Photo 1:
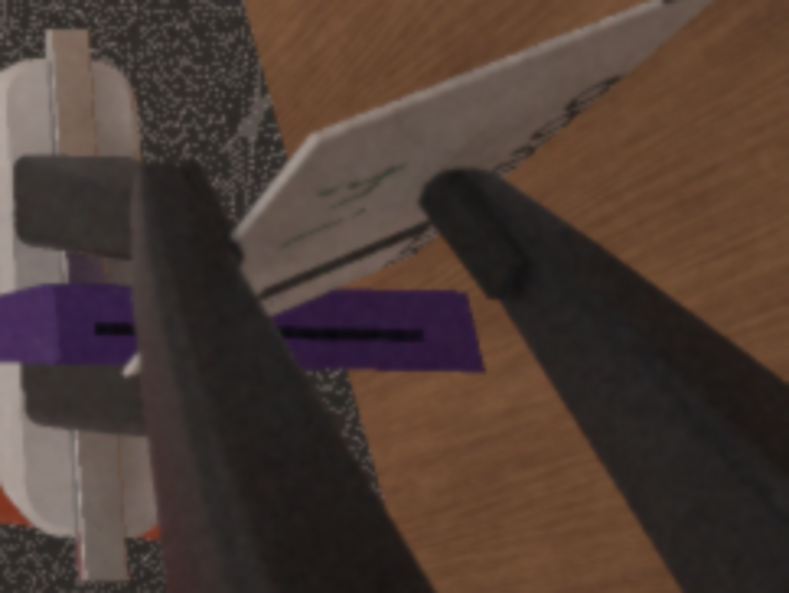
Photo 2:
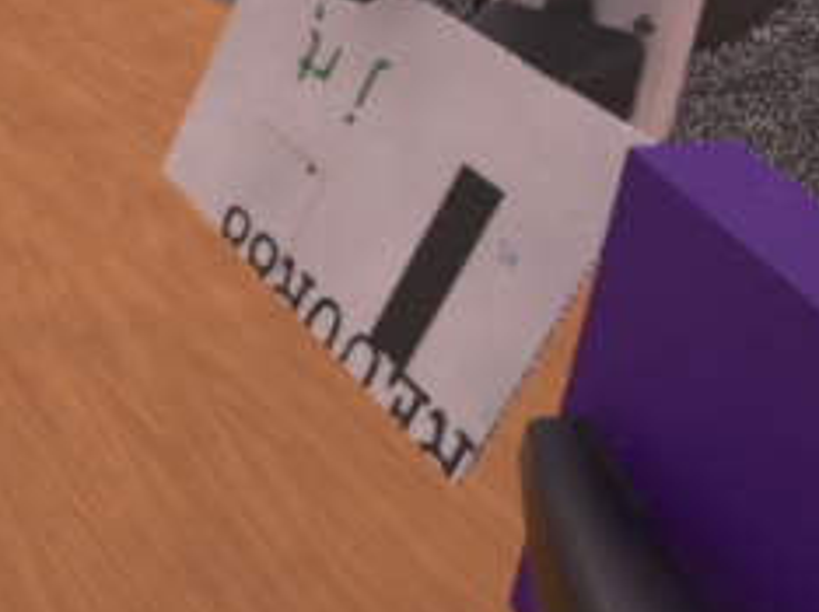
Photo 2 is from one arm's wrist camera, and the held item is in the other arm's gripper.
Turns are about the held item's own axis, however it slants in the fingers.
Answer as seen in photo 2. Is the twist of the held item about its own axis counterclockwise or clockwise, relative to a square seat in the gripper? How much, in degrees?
clockwise, 20 degrees
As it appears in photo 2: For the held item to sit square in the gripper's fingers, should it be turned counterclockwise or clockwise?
counterclockwise
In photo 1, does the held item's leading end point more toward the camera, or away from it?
away
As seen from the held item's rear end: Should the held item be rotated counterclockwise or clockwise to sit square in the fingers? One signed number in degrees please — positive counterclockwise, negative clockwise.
-20
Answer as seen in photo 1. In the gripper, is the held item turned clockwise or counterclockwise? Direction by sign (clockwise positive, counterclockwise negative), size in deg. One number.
-20
